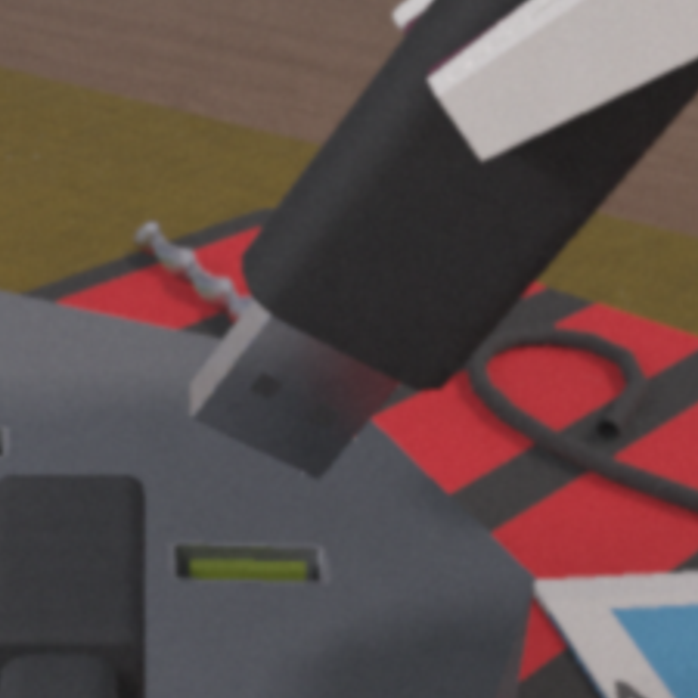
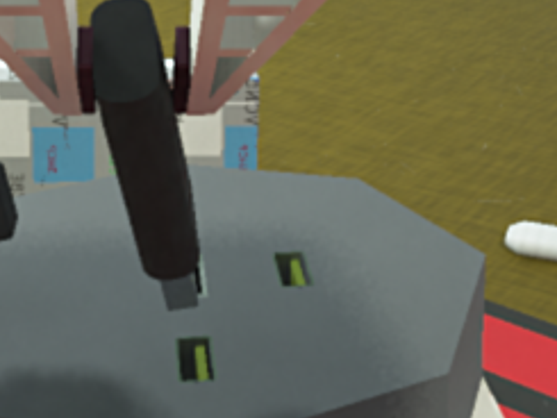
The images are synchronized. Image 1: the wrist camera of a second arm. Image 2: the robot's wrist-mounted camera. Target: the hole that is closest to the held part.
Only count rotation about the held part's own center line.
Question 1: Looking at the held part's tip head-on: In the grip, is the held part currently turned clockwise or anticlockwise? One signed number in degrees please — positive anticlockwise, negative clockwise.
-4
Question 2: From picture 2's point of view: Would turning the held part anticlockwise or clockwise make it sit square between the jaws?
clockwise
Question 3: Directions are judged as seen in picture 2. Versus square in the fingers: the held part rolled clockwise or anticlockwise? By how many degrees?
anticlockwise, 4°
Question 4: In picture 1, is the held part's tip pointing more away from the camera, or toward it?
away
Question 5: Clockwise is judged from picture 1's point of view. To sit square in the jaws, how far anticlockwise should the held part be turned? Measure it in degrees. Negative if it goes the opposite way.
-4
